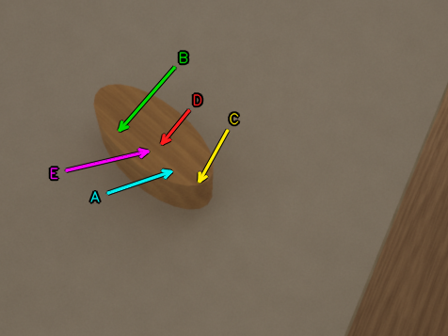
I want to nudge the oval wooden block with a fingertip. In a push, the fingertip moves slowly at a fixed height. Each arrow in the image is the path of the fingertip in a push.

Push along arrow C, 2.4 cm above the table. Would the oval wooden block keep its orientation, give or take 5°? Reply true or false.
false
